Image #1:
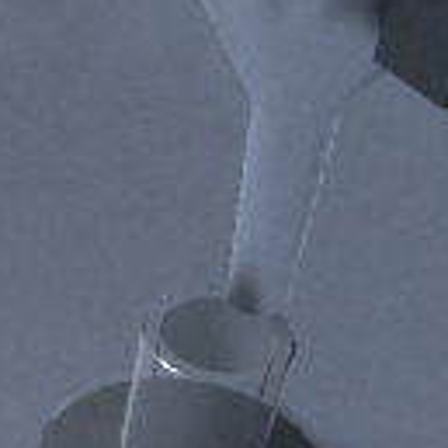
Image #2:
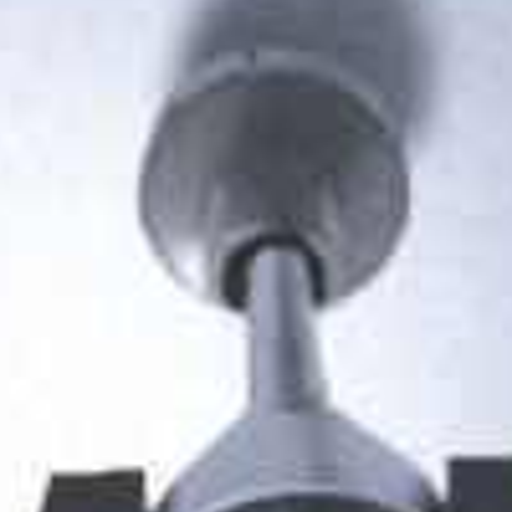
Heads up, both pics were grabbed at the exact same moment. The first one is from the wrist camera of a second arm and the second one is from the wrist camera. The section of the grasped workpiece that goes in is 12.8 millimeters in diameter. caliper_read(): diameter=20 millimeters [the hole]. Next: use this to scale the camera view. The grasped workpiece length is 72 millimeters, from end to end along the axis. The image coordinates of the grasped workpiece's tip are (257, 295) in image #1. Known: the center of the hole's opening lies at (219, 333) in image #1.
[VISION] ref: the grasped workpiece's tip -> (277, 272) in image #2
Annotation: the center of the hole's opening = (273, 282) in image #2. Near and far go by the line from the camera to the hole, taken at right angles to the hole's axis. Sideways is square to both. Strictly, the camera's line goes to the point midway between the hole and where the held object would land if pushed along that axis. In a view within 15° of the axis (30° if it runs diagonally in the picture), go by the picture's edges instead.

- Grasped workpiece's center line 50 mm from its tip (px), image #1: (312, 30)
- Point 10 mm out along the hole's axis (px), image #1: (230, 288)
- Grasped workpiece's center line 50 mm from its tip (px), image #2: (292, 474)
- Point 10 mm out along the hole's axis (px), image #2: (274, 309)
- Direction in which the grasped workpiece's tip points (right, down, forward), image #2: [-0.02, -0.53, 0.85]
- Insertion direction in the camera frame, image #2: [0.01, -0.45, 0.89]
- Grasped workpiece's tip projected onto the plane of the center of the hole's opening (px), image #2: (277, 254)
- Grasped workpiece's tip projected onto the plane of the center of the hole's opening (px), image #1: (249, 327)
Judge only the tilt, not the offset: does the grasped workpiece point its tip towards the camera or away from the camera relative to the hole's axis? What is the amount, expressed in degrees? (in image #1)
Away, 5.2 degrees
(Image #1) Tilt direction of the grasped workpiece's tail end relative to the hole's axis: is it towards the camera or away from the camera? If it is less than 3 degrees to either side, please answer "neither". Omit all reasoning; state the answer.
Towards
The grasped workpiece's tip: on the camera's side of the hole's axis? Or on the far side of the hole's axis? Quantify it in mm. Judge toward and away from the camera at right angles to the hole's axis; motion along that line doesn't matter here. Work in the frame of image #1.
Far side, 3.4 mm
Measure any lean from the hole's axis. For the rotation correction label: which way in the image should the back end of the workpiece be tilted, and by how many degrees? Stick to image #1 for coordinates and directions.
Right, 2.9°
